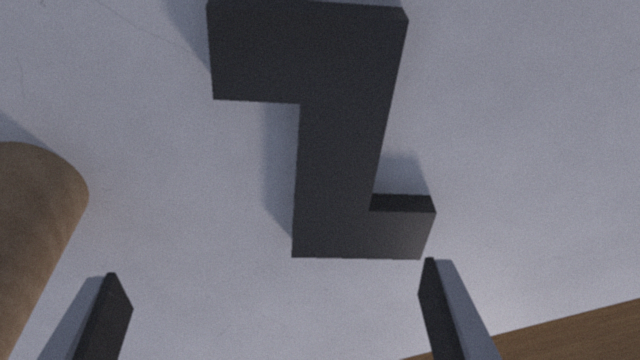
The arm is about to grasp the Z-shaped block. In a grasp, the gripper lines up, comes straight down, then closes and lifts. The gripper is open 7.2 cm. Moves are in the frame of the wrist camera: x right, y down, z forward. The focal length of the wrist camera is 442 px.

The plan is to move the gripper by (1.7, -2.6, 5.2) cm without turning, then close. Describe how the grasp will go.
The fingers miss it, and close on air.
